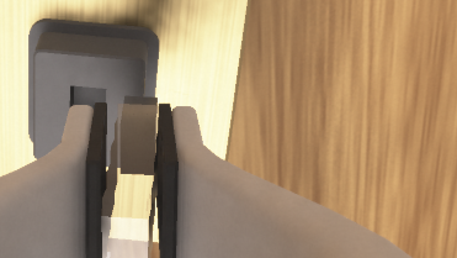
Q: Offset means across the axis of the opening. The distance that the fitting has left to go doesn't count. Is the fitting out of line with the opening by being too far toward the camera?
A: Yes
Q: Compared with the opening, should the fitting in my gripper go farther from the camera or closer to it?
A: It should go farther from the camera.
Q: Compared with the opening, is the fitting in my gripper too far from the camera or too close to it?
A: It's too close to the camera.
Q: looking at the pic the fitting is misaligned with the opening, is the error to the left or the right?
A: to the right
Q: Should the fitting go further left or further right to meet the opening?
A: left
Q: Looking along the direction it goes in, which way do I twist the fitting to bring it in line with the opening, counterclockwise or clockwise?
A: Twist it 3° clockwise.
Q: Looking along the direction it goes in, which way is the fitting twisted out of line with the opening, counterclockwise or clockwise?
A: It's twisted 3° counterclockwise out of line.
